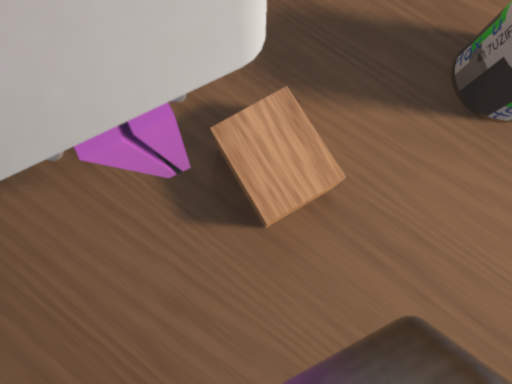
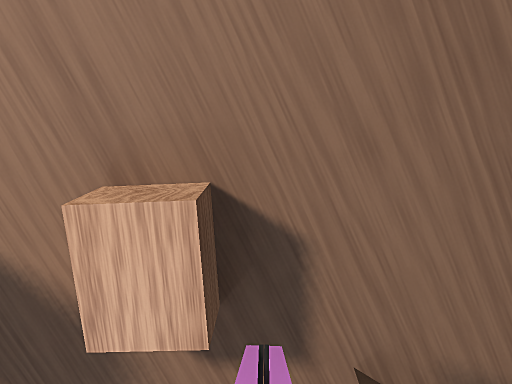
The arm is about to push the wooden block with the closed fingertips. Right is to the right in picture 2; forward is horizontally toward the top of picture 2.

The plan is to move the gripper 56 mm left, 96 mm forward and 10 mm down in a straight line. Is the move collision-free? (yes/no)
yes
